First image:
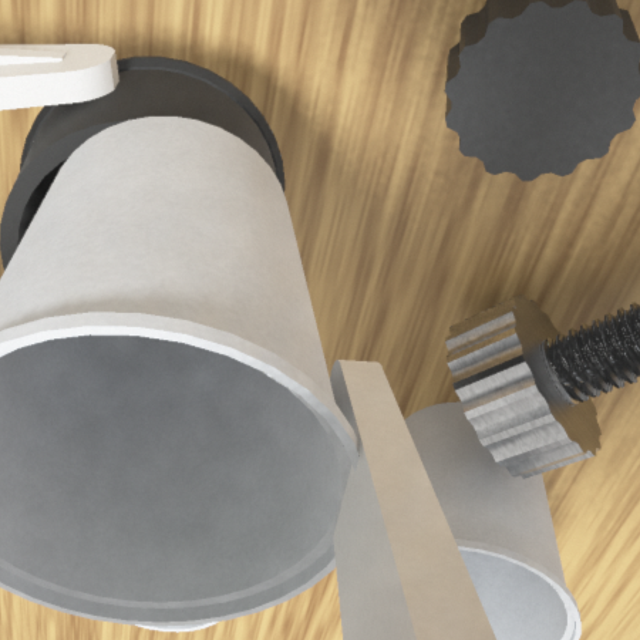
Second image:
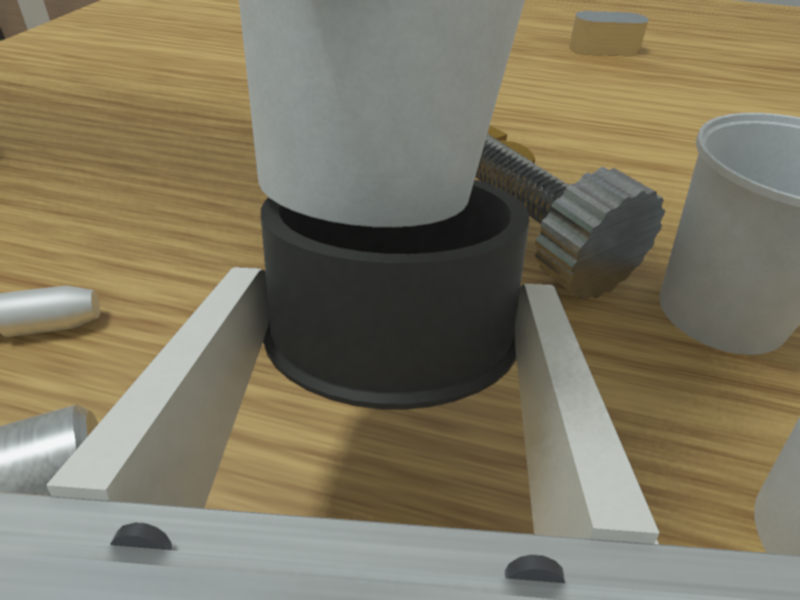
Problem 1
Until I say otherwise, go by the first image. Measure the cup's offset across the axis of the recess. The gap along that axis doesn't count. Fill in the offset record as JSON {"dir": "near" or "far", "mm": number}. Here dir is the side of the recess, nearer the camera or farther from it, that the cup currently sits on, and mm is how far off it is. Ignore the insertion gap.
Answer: {"dir": "near", "mm": 7.1}
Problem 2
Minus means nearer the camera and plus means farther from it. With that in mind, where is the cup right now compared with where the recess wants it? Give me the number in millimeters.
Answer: -7.1 mm
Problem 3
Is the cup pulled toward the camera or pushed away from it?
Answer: pulled
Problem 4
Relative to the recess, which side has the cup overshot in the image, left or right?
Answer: Right
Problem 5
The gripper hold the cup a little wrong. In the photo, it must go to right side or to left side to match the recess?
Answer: Left side
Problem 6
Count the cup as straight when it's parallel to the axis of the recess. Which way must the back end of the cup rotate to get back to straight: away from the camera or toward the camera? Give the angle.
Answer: Toward the camera, 5°
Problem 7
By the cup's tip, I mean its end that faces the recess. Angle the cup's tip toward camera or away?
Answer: away
